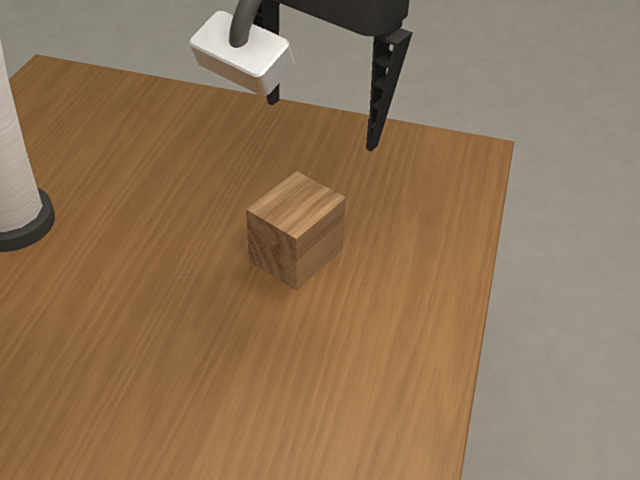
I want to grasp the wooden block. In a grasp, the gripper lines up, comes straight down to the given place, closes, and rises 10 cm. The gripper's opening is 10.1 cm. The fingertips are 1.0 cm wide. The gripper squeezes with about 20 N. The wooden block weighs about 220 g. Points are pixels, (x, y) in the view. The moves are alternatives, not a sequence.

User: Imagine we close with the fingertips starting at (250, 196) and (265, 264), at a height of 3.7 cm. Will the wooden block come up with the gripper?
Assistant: No

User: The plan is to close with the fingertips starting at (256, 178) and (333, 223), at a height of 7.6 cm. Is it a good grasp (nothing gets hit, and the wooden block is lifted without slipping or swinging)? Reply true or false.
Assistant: false

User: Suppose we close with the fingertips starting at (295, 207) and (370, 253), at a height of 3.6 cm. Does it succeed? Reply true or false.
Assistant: false

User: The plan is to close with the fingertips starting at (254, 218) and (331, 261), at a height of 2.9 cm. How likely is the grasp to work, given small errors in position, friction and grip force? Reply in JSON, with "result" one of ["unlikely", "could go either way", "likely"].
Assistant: {"result": "likely"}

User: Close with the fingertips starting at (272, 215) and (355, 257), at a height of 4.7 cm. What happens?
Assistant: A finger hits the wooden block on the way in.

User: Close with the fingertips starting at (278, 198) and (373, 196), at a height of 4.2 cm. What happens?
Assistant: It slips out as the fingers close.

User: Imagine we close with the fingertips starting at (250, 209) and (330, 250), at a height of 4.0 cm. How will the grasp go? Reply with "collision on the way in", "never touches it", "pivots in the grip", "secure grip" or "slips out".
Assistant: secure grip

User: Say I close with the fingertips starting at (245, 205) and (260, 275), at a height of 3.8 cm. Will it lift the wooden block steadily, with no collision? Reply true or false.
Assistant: false

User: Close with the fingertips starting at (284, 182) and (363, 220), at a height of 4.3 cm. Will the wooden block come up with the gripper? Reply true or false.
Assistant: false

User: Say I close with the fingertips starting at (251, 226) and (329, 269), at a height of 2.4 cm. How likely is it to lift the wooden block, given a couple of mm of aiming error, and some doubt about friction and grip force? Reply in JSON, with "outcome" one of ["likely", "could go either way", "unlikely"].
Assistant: {"outcome": "likely"}
